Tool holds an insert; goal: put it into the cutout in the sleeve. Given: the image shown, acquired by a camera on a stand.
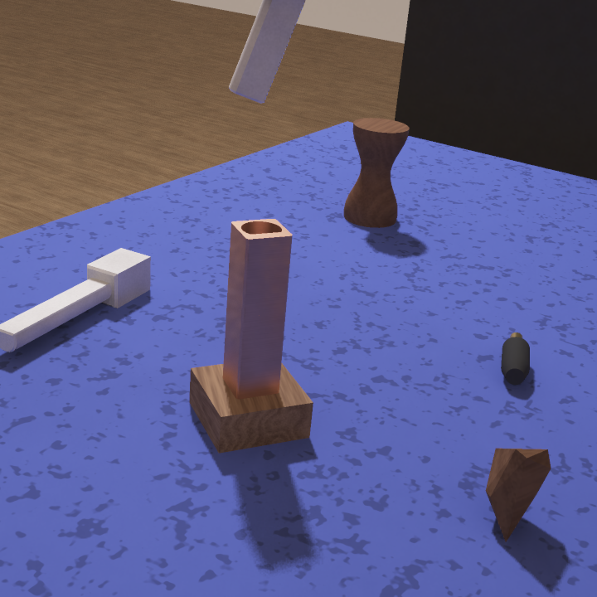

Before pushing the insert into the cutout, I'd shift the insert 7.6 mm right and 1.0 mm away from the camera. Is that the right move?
No. Tilt the insert's rear end 18° left and 8° towards the camera, pivoting on its tip. Roll it 2° counterclockwise, as seen from its rear end. Then make that move, and push it straight in.
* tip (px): [245, 96]
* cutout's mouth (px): [261, 228]
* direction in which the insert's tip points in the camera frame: [-0.39, 0.88, 0.26]

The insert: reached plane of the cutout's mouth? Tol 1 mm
no
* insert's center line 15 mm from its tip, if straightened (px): [248, 46]
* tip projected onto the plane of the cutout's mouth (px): [238, 228]
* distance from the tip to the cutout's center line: 7.6 mm
